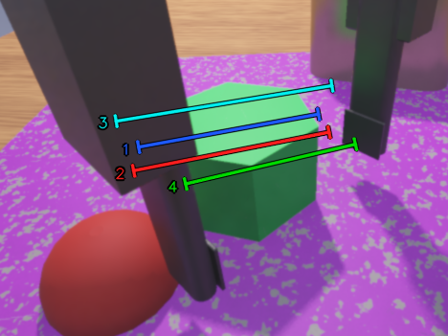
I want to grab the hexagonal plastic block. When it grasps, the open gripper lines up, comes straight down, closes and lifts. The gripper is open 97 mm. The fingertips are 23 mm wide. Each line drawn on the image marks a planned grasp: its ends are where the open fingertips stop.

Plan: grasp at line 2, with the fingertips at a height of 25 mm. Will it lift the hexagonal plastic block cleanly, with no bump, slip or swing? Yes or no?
Yes
